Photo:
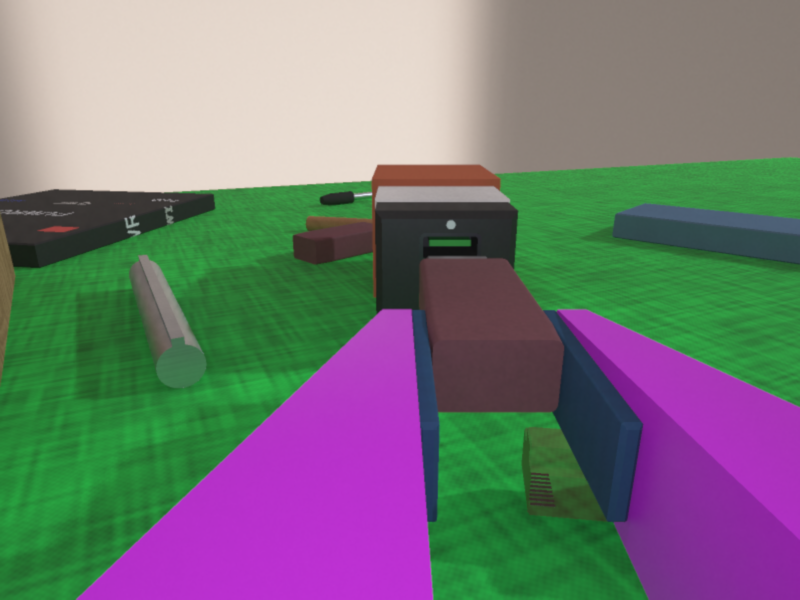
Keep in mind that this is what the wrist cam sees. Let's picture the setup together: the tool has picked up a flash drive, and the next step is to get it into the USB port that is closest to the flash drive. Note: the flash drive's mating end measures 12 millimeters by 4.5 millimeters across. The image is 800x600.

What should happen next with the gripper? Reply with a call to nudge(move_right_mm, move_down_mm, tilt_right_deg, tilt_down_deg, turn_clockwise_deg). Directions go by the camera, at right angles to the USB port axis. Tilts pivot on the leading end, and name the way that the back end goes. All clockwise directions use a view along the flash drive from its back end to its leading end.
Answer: nudge(0.1, 0.0, 0, 0, 0)

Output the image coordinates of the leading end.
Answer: (456, 266)

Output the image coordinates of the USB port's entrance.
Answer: (450, 247)

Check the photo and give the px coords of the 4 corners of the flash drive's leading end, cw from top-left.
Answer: (427, 256), (486, 256), (485, 277), (427, 277)

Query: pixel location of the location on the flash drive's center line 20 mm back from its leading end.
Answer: (468, 298)

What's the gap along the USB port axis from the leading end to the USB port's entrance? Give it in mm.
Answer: Hard to tell from nearly end-on: about 6 to 20 mm. A look from the side would help.

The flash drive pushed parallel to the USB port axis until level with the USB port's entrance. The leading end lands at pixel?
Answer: (449, 247)
